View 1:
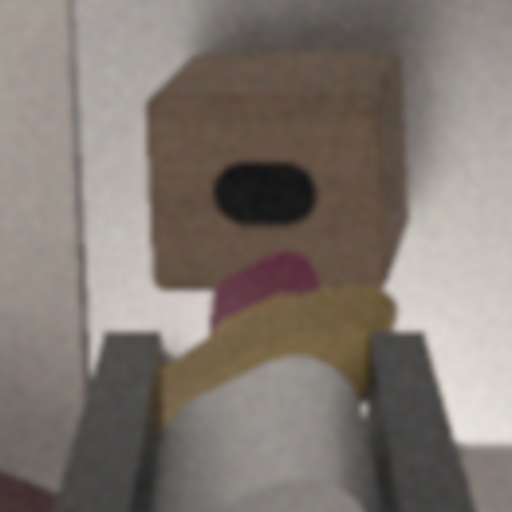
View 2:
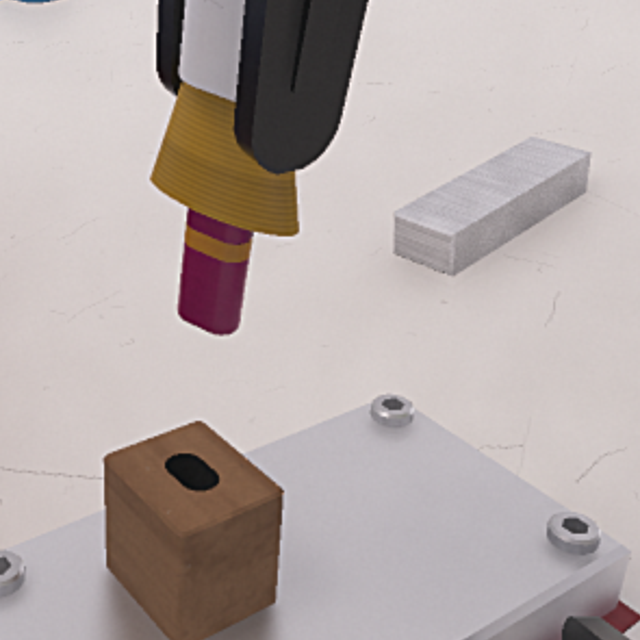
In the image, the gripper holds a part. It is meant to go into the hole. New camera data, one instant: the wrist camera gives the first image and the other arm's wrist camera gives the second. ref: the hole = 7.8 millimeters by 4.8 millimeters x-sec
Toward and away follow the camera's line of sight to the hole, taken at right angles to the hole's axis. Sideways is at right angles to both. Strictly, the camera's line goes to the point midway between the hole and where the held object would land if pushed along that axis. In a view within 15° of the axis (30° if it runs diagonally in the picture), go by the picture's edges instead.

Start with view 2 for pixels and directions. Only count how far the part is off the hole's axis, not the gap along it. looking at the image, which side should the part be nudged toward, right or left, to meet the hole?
left
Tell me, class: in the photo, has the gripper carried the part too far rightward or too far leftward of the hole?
It has carried it too far rightward.
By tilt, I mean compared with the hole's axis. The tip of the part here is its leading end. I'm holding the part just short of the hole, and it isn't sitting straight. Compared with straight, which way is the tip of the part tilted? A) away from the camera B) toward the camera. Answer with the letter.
A
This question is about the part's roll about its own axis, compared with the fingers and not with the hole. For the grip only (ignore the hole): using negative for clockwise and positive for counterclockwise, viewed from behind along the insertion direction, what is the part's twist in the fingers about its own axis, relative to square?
25.9°
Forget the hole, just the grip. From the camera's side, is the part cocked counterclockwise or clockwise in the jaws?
counterclockwise
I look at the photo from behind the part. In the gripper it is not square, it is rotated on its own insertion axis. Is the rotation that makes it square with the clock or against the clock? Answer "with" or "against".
with
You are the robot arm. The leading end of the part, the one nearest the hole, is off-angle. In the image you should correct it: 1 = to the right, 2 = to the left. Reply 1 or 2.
1
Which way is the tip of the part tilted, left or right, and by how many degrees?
Left, 4.5 degrees
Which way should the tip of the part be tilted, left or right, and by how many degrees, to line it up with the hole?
Right, 4.5 degrees
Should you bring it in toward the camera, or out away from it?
Out away from it
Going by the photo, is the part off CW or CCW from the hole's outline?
It's off 23.3° CCW.
